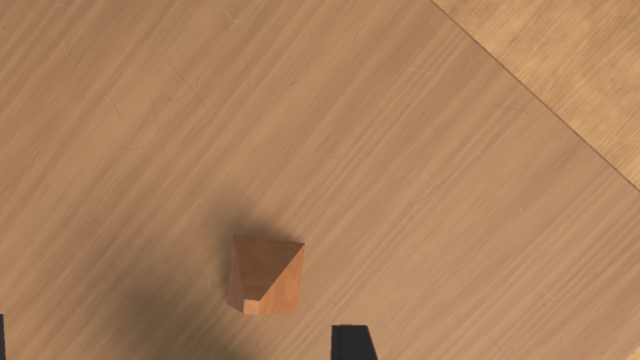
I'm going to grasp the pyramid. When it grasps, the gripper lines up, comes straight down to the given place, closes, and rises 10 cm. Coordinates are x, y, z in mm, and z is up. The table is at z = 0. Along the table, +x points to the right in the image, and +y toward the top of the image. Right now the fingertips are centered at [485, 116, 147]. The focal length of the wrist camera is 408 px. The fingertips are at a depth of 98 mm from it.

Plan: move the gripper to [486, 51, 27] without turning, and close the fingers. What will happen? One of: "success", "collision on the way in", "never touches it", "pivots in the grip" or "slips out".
never touches it

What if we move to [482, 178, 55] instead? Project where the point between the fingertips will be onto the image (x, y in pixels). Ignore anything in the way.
[232, 115]

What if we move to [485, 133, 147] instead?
[161, 291]

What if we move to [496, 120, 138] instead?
[220, 324]

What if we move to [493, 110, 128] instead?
[219, 342]

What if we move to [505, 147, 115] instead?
[266, 206]

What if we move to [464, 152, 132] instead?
[103, 201]
